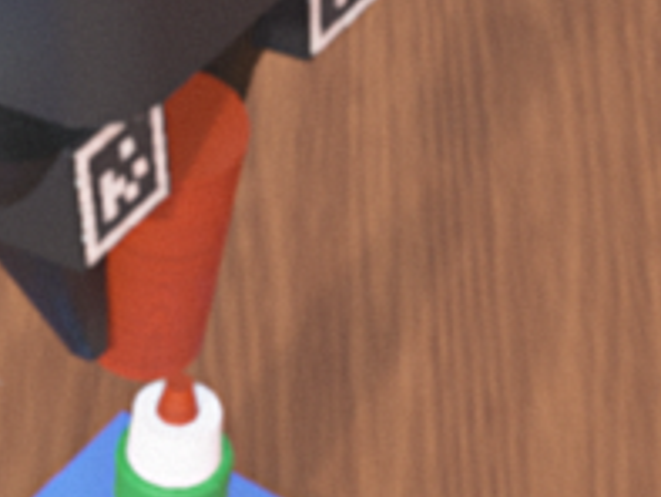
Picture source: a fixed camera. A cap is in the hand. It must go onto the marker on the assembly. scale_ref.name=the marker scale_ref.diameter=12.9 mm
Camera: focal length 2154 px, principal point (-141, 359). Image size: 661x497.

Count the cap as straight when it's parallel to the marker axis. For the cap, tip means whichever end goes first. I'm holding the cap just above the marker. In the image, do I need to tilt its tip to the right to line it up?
Yes
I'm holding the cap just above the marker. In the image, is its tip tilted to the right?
No
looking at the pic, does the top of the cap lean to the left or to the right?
right
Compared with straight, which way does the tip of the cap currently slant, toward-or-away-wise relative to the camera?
Away from the camera
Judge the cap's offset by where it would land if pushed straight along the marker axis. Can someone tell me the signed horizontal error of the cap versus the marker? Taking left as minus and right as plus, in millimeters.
-5.4 mm
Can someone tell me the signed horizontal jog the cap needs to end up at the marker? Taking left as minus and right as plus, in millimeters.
+5.4 mm
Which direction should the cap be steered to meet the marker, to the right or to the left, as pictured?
It should be steered to the right.
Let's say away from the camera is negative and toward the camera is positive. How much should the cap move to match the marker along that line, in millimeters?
+3.6 mm
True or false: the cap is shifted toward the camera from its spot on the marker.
False
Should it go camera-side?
Yes.
